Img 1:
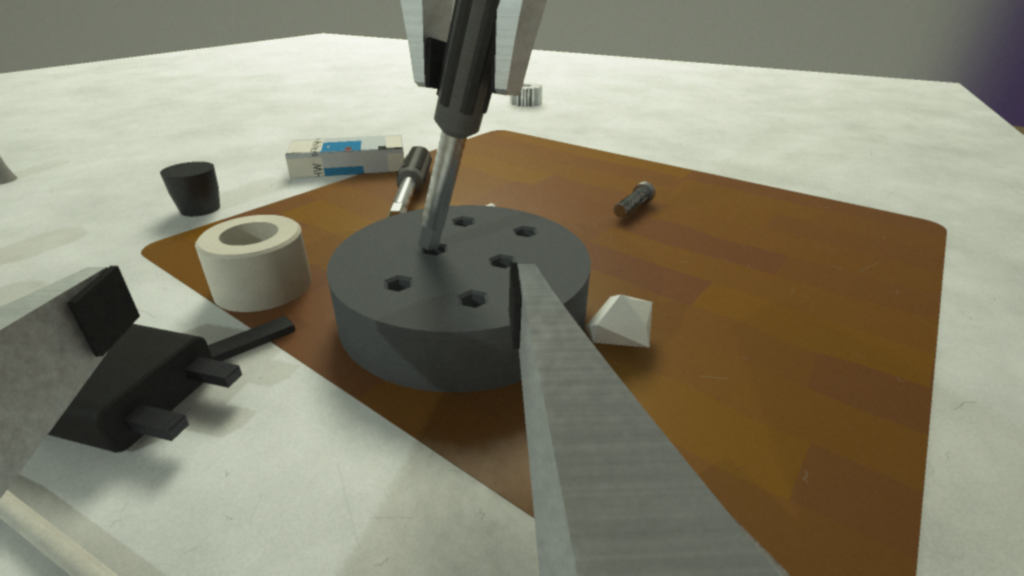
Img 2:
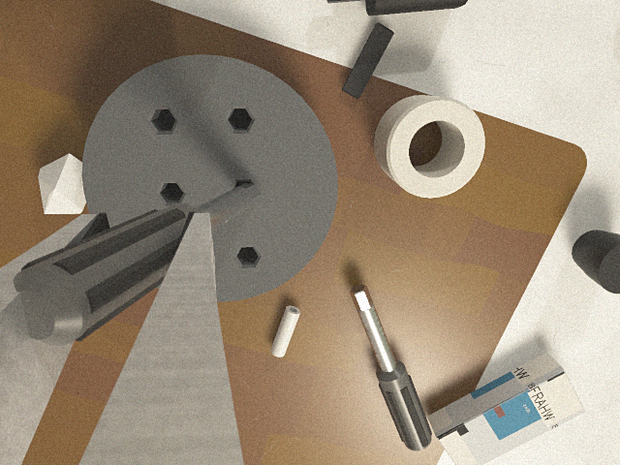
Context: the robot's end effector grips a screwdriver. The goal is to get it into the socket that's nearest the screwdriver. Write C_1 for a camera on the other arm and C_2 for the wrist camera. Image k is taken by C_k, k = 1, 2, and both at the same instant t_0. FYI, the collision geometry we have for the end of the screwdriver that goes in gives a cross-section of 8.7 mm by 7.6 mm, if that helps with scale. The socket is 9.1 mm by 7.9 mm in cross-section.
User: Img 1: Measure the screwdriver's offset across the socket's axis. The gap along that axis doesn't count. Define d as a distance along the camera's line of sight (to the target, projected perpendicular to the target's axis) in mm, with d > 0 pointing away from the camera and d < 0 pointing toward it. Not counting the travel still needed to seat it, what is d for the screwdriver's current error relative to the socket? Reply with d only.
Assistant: 1.4
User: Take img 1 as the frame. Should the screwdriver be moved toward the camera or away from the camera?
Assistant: toward the camera
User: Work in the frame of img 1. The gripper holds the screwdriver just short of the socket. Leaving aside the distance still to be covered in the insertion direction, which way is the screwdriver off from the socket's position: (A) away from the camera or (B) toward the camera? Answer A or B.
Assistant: A
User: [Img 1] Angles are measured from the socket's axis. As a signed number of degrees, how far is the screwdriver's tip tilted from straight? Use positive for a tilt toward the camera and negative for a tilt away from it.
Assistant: -10.5°
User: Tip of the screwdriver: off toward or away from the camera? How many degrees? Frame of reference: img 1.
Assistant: Away, 10.5°
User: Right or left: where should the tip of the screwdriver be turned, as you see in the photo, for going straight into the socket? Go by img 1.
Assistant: right
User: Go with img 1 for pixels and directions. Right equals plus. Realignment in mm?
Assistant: 2.5 mm
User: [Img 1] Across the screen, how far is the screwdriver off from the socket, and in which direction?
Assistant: 2.5 mm to the left
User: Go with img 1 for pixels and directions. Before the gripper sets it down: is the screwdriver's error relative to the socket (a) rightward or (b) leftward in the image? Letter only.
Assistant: b
